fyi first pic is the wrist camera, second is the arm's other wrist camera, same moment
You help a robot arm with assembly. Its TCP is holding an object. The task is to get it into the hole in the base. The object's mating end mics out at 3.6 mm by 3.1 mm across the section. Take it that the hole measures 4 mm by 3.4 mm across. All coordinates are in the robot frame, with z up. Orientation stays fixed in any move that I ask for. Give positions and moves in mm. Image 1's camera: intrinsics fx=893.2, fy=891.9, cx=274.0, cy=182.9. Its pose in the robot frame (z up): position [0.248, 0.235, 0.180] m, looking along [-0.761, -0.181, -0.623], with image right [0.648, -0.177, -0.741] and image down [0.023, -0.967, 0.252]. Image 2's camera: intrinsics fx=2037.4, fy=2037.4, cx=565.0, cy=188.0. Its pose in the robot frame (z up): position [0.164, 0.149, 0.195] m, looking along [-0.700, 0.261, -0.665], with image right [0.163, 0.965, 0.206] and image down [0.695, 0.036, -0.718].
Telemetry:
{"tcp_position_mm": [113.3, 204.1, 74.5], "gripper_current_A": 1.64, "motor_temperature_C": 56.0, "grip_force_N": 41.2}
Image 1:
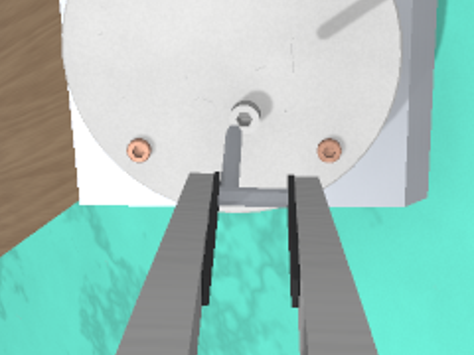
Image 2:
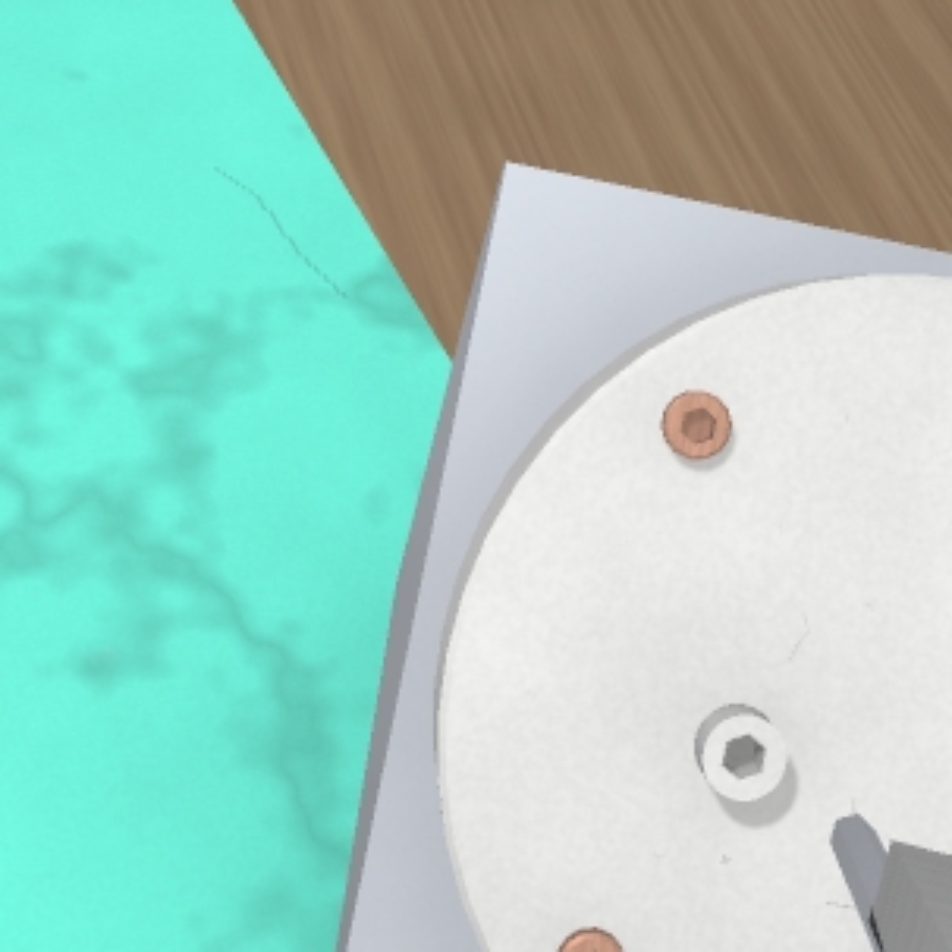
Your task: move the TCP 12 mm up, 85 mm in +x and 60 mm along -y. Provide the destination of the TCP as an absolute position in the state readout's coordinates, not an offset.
[198.3, 144.1, 86.5]
